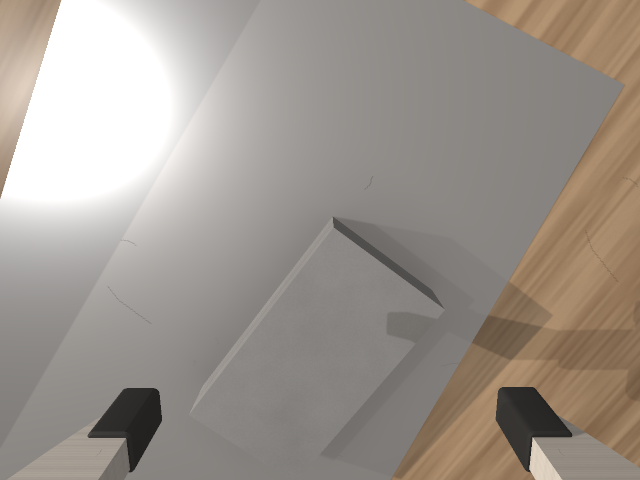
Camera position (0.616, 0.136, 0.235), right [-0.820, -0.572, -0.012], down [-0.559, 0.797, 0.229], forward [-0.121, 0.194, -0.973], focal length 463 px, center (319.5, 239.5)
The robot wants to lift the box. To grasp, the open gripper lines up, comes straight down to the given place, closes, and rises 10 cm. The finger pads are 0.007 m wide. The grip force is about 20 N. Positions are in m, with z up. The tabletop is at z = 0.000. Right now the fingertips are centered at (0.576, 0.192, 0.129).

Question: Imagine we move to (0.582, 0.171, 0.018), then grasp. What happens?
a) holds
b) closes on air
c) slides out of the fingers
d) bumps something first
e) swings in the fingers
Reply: c

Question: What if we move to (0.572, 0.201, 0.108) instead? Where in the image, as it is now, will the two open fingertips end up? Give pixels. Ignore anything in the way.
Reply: (183, 396) and (464, 395)

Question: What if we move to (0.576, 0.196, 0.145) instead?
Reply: (127, 460) and (510, 459)

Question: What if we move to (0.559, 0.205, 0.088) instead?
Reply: (224, 390) and (467, 389)

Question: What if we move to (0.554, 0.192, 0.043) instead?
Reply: (272, 320) and (466, 319)

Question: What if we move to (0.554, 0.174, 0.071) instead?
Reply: (289, 311) and (517, 310)

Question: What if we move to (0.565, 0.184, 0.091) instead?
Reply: (240, 341) and (495, 340)
